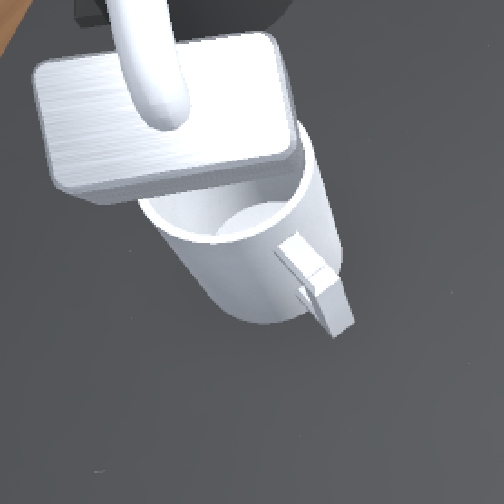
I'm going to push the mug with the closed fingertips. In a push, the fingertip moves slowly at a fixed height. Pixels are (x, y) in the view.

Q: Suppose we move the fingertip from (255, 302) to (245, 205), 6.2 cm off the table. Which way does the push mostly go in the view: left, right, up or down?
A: up

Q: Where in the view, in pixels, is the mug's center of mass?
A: (262, 233)

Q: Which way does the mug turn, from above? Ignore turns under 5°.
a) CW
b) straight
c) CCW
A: b
